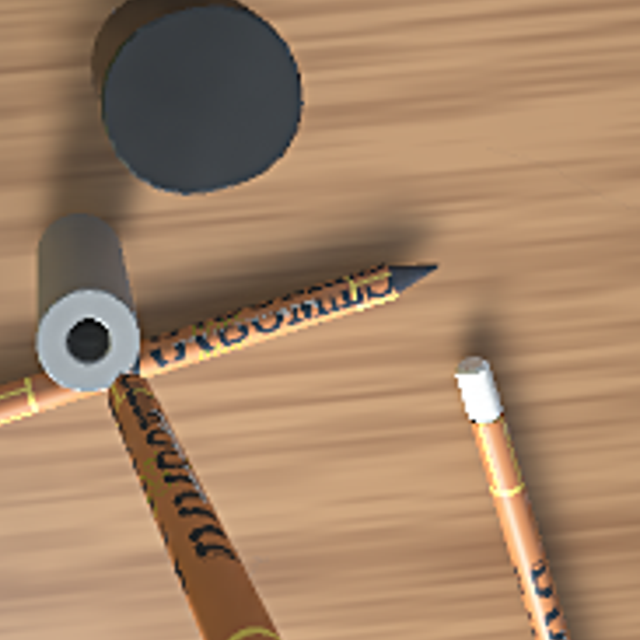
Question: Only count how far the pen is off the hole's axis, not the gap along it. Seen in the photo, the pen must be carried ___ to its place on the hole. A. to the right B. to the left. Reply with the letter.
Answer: B
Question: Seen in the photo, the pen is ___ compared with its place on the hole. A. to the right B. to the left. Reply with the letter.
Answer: A
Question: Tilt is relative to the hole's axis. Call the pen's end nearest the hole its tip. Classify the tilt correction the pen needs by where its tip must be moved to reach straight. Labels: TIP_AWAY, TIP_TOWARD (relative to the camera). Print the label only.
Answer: TIP_TOWARD
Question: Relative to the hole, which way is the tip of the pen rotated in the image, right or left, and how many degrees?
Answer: Left, 5 degrees
